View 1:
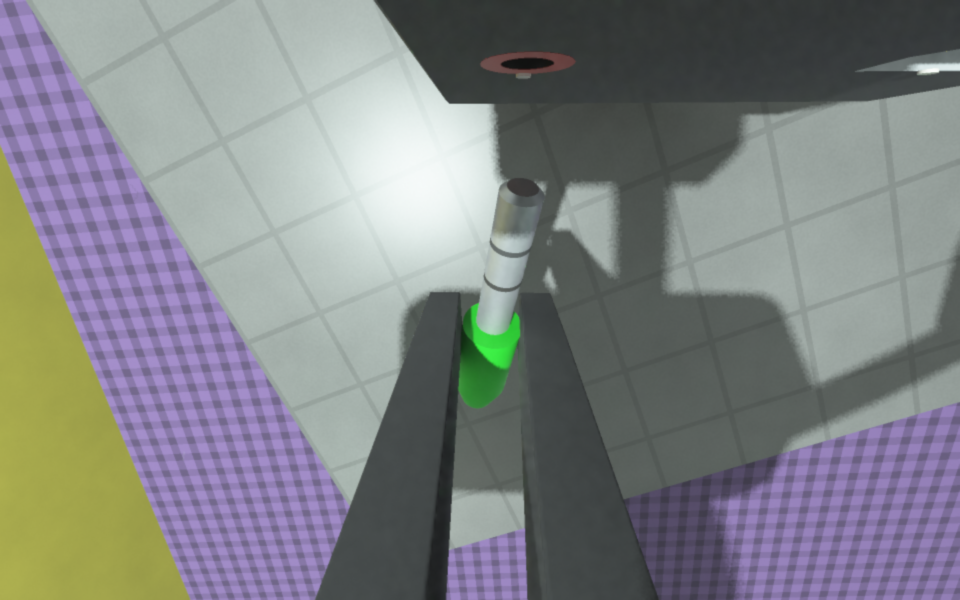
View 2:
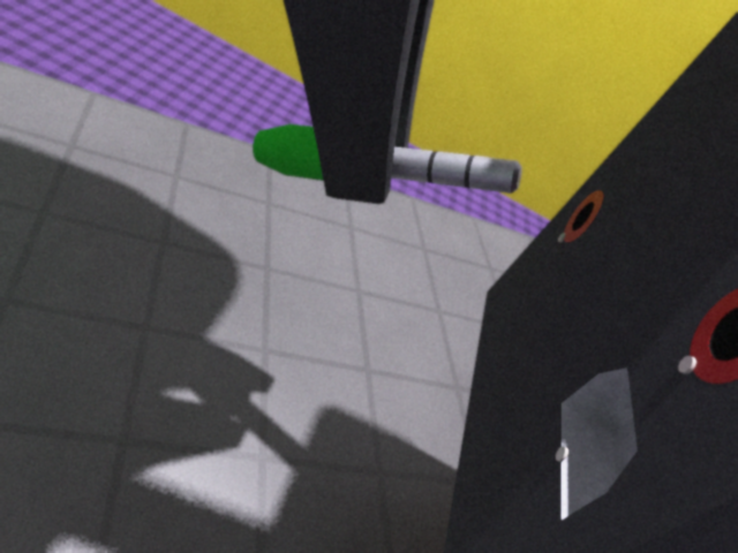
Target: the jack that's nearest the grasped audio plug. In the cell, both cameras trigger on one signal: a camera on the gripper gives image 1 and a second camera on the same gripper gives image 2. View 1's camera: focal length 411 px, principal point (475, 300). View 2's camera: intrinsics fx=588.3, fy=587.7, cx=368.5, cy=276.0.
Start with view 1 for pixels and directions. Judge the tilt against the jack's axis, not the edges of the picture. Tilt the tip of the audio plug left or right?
Left
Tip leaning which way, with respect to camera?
Toward the camera.
